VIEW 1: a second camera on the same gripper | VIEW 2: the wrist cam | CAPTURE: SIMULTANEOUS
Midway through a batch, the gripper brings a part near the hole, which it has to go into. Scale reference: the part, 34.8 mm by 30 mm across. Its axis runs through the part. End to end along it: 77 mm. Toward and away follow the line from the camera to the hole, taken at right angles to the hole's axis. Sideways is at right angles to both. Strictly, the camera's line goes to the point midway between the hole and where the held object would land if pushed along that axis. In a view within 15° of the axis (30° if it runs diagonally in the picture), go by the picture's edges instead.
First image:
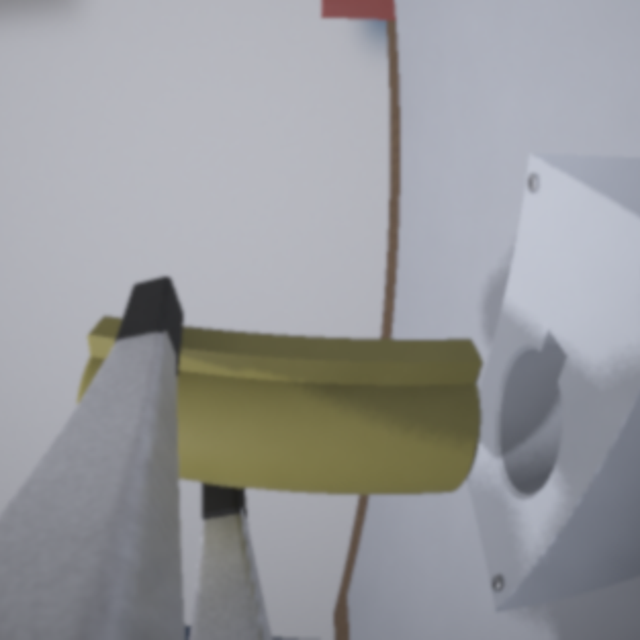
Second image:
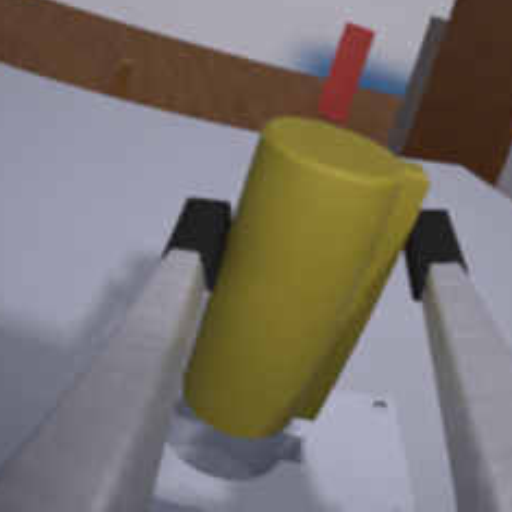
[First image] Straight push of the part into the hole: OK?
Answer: Yes. It's lined up and straight, so guide it straight in.
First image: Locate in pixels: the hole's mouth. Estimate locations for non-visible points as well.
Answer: (524, 422)
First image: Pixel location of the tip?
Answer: (457, 424)
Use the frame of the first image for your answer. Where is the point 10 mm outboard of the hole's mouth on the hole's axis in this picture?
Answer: (483, 426)
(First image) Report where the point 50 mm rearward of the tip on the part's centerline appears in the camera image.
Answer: (223, 415)
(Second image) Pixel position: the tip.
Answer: (238, 397)
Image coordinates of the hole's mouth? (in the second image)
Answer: (225, 431)
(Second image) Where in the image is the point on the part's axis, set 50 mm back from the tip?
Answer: (295, 255)
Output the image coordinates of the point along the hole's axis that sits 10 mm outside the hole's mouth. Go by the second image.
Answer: (233, 412)
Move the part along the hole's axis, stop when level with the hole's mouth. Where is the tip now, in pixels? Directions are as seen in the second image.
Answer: (226, 428)
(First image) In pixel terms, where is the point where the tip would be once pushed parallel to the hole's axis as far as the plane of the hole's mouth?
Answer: (522, 419)
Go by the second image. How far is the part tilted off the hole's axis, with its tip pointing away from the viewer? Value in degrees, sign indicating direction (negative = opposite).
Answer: 0
